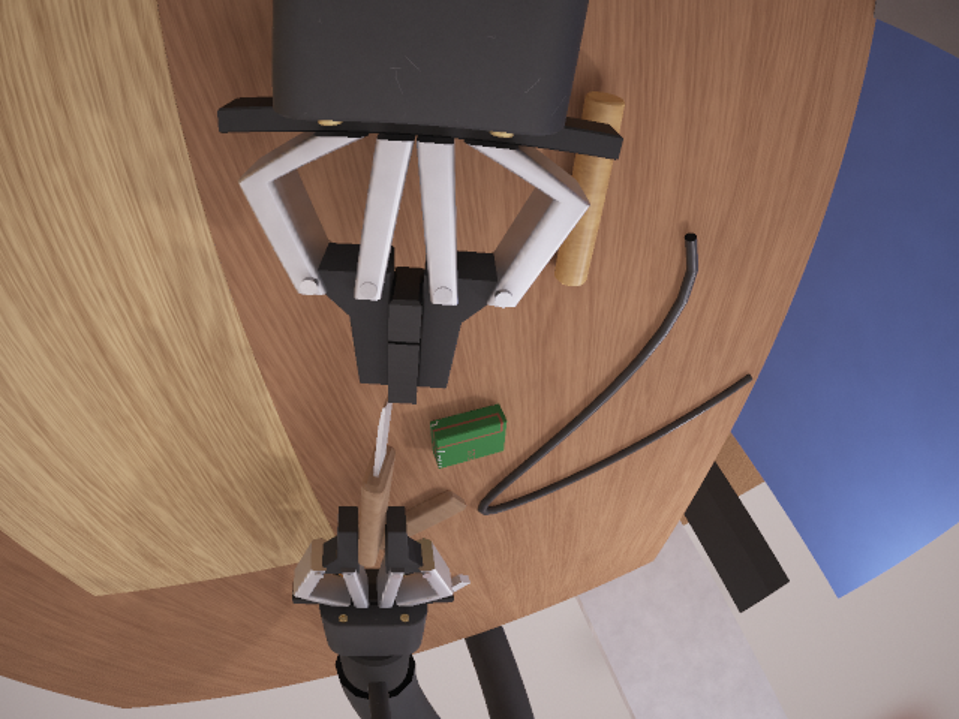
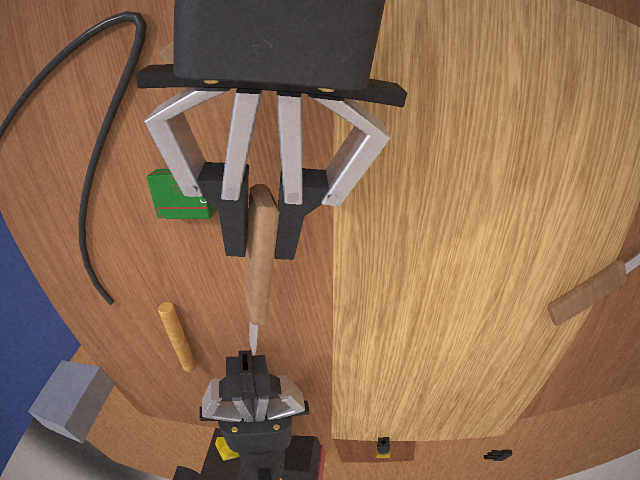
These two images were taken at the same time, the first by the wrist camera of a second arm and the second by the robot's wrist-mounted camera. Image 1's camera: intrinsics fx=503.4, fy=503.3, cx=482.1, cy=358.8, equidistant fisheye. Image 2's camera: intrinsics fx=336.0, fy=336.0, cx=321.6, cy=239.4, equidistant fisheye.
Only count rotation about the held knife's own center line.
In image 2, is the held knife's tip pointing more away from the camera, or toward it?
Away
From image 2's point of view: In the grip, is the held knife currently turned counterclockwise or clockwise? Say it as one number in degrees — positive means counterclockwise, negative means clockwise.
16
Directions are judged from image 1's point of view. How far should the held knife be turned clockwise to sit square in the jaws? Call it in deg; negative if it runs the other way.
-16
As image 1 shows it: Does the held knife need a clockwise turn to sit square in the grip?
No
